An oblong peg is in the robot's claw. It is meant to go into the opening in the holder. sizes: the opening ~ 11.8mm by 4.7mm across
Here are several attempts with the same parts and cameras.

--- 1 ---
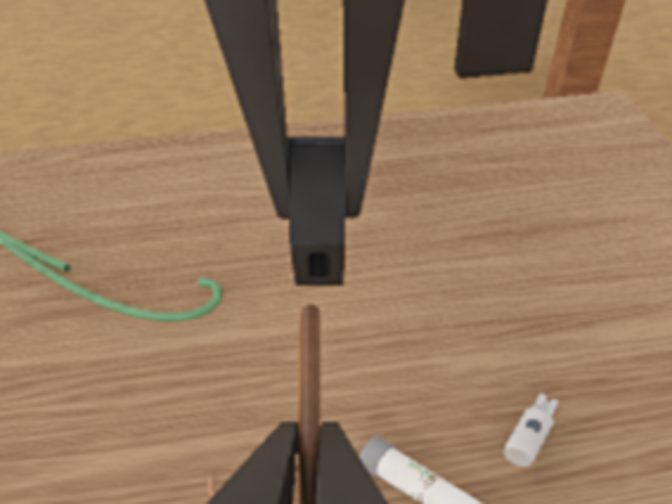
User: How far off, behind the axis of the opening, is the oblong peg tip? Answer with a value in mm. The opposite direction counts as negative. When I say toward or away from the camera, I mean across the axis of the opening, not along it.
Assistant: -0.1

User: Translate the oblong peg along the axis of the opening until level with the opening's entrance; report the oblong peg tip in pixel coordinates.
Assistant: [309, 266]

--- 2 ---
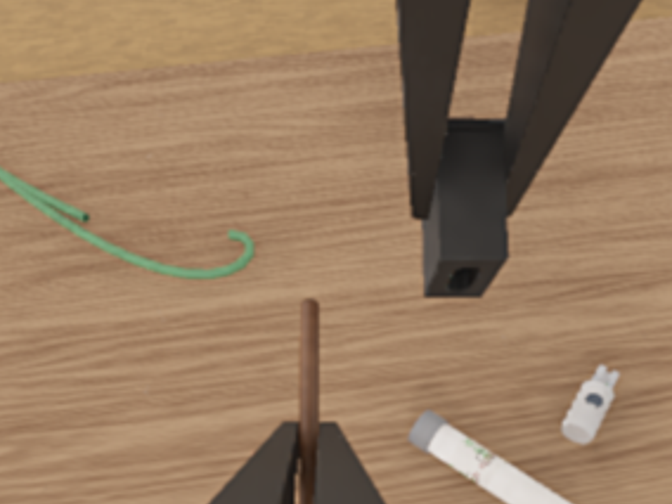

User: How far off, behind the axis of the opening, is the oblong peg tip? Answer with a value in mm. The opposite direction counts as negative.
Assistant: 11.3

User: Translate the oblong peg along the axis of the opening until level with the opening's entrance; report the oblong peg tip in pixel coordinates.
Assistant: [310, 305]

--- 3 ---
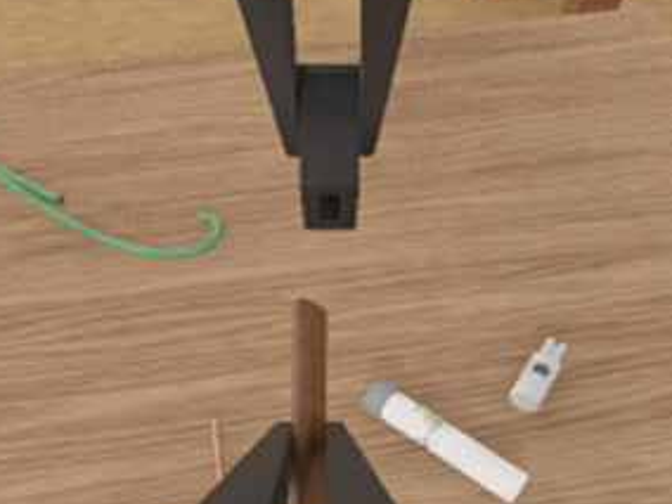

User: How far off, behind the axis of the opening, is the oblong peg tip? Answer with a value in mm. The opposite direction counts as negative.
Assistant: -1.1

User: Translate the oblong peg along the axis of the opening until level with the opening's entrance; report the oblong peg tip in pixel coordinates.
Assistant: [311, 207]

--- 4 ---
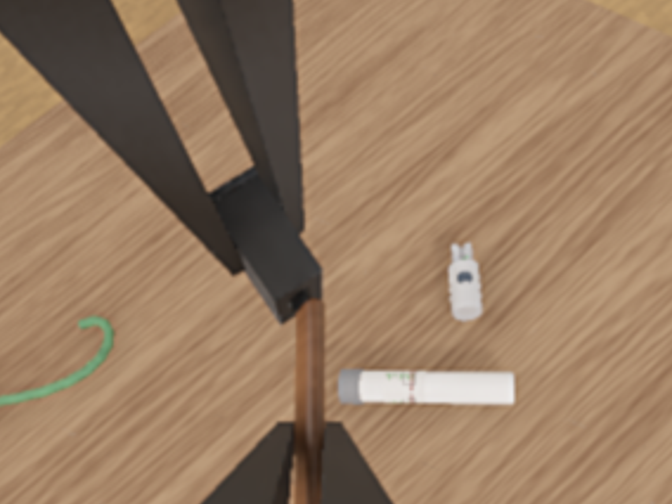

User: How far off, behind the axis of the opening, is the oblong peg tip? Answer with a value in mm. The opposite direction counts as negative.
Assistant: -5.3

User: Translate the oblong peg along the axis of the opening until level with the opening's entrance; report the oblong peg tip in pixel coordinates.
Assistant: [300, 292]

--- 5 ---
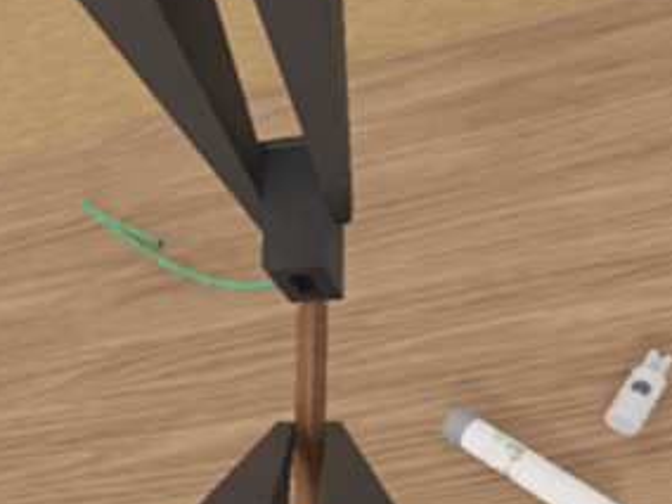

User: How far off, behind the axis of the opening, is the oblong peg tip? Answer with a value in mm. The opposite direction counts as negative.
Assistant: -1.2

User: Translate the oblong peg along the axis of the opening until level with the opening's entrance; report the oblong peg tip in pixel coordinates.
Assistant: [312, 284]
